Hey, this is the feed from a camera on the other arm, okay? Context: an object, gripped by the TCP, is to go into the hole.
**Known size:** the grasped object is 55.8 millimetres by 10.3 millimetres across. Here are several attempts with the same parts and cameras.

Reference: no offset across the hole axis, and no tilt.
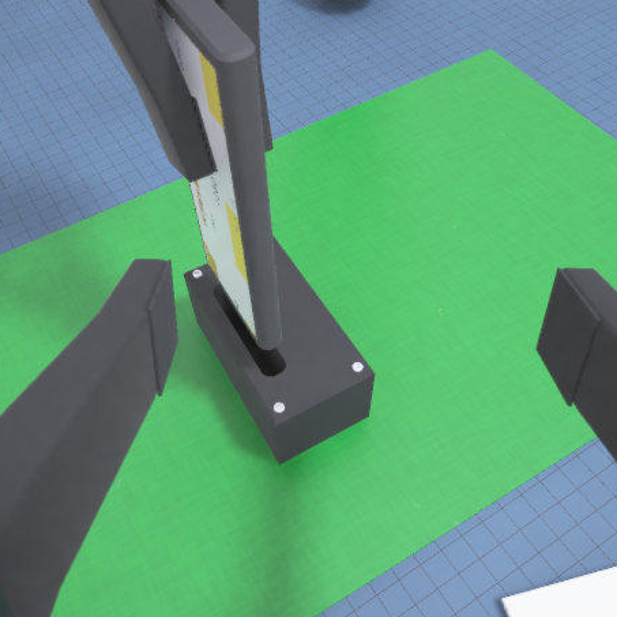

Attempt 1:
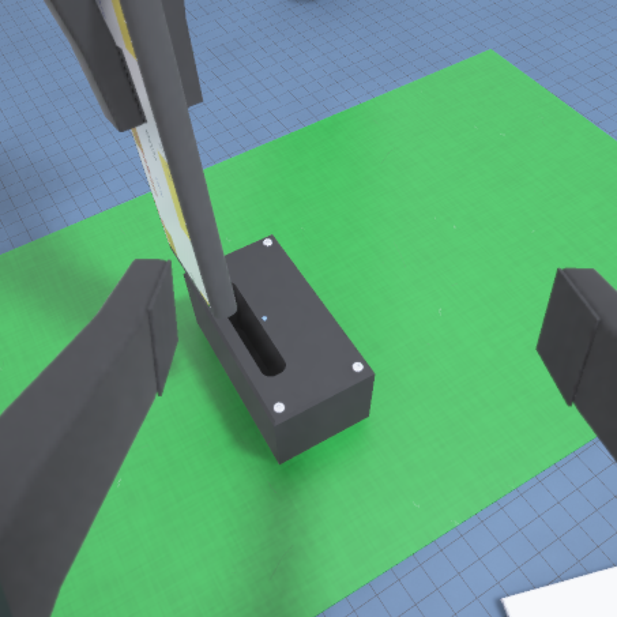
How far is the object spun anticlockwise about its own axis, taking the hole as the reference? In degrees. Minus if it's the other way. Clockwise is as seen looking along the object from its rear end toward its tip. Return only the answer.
0
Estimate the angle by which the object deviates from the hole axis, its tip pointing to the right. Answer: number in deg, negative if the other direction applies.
2
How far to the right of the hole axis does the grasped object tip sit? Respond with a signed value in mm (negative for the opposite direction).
-15
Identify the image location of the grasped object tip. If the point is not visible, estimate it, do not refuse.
[202, 276]
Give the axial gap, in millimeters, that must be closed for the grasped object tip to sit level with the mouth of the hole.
25 mm

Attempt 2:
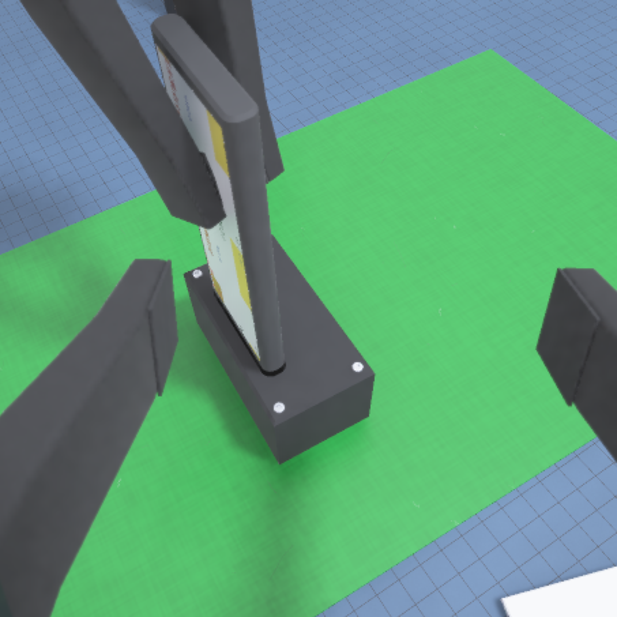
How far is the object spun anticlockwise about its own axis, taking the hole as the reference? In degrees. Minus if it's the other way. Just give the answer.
0
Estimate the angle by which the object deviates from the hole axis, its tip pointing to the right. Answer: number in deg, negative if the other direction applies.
0
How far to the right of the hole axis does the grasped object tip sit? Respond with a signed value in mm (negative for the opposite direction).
0
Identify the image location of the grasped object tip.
[247, 323]
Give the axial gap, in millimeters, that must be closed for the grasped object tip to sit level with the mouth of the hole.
3 mm

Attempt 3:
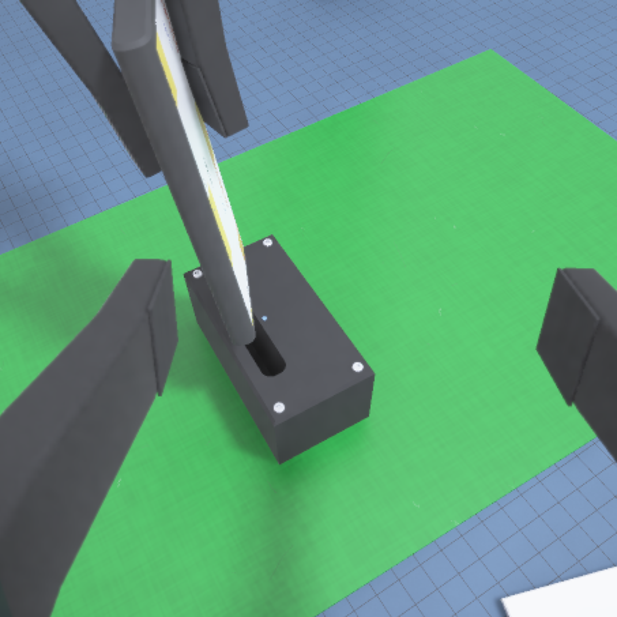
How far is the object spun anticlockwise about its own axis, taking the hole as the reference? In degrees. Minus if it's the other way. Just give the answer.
-21
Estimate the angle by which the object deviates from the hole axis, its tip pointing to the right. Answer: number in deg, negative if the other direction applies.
6
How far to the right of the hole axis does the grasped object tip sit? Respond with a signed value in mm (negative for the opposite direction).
-2
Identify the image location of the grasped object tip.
[238, 294]
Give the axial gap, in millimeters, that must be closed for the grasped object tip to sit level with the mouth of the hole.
18 mm

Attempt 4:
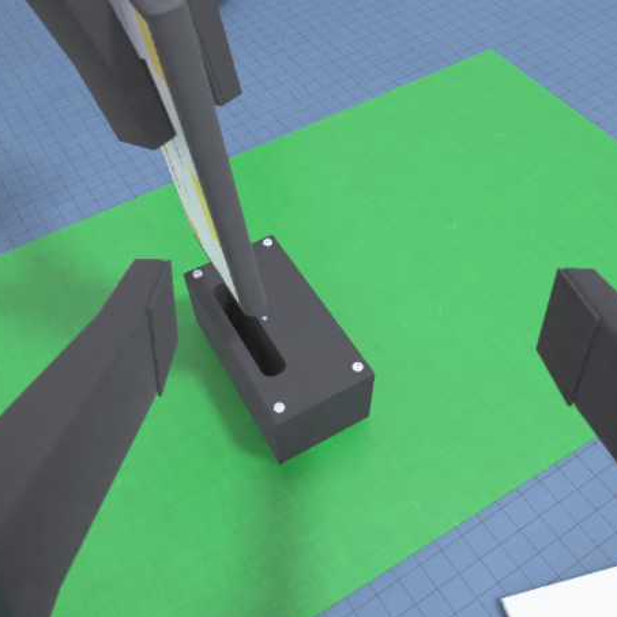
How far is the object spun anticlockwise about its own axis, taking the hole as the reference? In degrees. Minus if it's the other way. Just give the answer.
0
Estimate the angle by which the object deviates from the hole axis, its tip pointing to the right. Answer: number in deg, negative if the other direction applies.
5
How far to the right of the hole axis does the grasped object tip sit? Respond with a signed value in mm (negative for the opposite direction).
-4
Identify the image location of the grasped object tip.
[228, 268]
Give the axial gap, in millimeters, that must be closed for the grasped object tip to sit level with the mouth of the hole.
30 mm

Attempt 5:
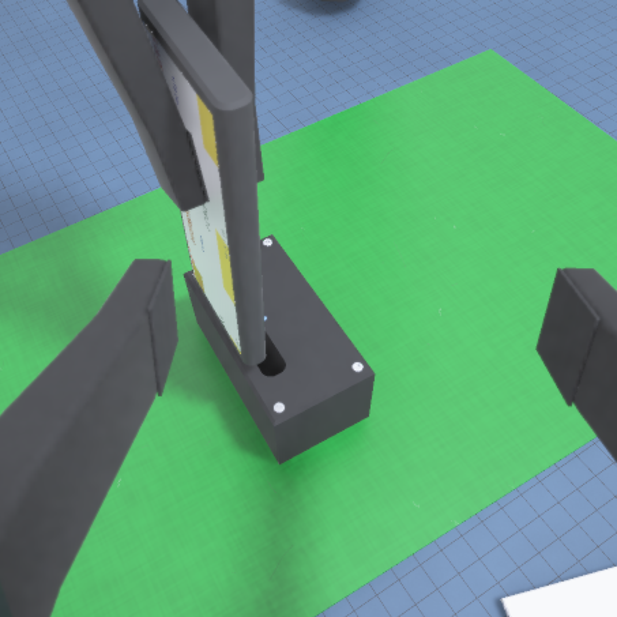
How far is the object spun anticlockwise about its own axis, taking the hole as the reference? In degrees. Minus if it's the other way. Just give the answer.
0
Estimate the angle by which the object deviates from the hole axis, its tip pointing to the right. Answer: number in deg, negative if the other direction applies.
-2
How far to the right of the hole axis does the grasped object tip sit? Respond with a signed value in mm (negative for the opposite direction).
-7
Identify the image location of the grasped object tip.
[228, 315]
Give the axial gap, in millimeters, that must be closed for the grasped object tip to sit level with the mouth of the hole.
12 mm

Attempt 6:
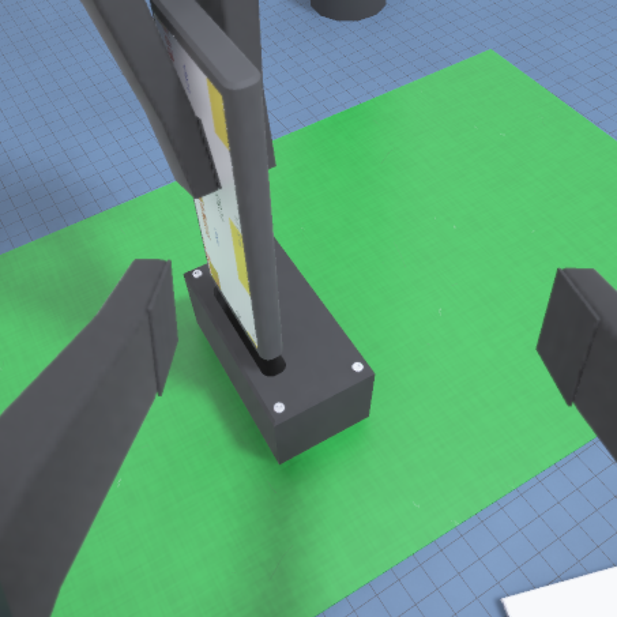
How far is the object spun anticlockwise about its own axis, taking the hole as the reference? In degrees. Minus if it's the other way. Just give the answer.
0
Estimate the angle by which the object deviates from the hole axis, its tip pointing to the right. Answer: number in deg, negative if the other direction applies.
0
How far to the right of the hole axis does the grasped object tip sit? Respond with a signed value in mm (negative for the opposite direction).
0
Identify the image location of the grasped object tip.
[245, 311]
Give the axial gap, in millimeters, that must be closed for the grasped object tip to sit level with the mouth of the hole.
12 mm

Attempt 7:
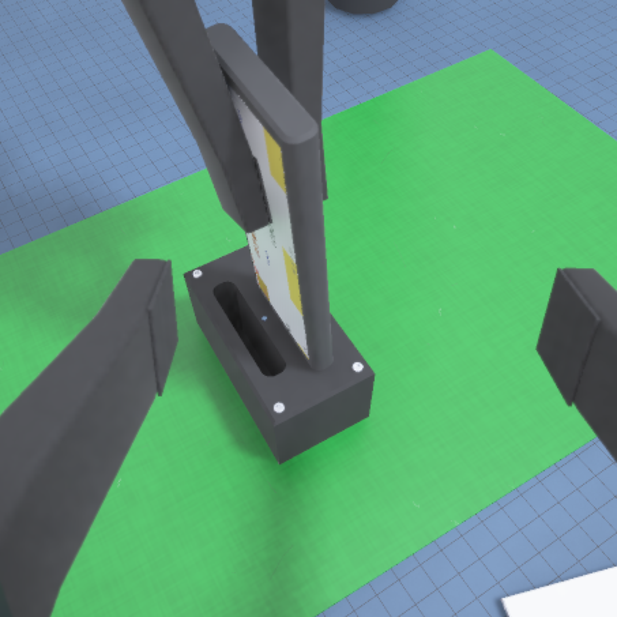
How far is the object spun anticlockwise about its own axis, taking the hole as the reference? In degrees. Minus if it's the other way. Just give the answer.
0
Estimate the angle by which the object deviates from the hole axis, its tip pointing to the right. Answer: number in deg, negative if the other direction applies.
3
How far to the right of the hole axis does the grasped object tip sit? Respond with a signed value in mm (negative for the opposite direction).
21
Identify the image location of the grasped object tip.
[293, 321]
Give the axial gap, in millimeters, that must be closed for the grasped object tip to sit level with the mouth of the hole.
3 mm
